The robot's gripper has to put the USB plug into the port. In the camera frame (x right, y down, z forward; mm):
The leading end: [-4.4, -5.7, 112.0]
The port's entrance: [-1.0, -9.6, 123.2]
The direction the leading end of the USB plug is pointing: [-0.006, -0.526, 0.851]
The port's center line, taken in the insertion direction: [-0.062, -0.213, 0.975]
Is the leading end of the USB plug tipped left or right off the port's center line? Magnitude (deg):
Right, 3.0 degrees
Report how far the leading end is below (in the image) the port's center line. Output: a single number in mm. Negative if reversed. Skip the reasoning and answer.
1.3
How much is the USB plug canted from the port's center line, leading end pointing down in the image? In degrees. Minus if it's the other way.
-19.4
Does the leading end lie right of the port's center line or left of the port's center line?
Left
